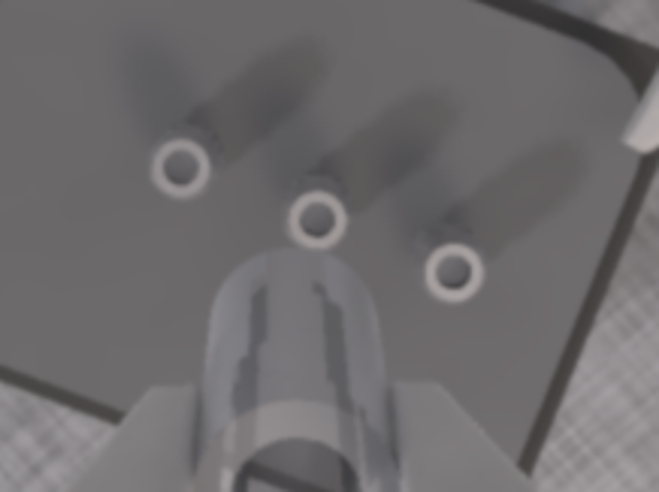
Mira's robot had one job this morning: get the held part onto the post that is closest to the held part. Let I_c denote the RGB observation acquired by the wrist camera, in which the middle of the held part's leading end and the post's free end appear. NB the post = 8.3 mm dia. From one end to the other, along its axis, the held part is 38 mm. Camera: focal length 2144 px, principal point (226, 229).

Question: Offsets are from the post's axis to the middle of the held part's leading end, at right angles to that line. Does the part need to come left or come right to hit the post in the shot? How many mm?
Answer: Right, 2 mm
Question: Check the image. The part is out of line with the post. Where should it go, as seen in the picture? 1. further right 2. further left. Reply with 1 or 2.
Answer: 1
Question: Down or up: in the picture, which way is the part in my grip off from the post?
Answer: down
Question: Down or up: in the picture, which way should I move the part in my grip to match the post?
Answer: up
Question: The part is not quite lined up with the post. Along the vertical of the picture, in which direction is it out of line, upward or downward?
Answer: Downward
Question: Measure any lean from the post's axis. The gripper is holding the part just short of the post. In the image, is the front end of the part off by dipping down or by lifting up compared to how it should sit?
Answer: up
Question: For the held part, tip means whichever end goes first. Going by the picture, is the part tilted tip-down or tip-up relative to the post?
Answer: tip-up
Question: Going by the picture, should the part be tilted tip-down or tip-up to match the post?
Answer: tip-down
